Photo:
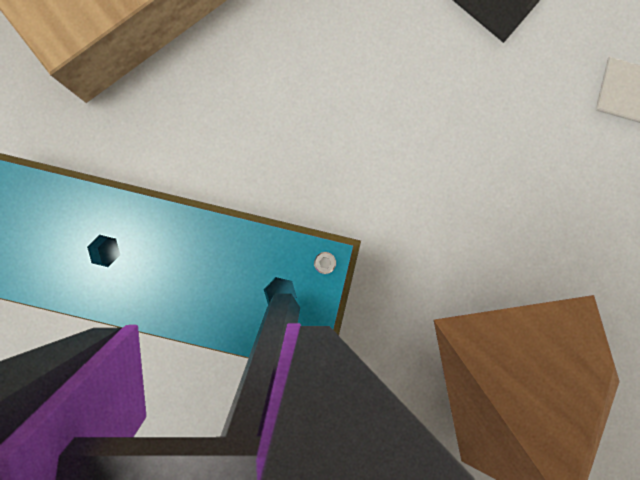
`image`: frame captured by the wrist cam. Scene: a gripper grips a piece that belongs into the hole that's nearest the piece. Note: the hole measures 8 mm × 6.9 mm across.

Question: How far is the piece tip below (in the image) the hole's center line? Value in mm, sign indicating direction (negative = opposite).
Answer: 2.5
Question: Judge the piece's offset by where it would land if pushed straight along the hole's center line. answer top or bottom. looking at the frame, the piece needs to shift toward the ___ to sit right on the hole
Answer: top
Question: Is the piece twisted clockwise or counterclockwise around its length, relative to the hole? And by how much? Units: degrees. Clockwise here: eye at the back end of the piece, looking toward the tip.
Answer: Counterclockwise, 14.6°
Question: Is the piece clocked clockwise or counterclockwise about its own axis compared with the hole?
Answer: Counterclockwise
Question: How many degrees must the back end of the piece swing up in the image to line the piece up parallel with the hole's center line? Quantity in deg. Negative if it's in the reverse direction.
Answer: 15.8
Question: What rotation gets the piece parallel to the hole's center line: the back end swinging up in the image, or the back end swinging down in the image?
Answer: Up
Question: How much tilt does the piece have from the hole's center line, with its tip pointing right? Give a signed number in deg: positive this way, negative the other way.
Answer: 2.9
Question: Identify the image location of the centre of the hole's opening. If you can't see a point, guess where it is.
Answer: (280, 293)
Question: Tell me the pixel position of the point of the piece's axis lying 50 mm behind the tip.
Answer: (246, 445)
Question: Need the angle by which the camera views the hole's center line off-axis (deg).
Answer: 3.3°
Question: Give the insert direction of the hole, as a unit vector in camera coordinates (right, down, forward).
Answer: [-0.03, 0.06, 1.00]
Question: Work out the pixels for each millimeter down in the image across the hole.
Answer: 4.3
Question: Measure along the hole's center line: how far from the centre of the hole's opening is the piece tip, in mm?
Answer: Can't tell exactly when looking along the axis: roughly 2 to 15 mm. A look from the side would help.
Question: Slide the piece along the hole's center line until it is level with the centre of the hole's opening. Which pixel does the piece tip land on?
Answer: (285, 304)
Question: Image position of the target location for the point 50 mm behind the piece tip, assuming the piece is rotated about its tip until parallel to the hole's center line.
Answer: (266, 333)
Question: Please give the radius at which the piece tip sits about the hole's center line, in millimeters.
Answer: 2.8 mm
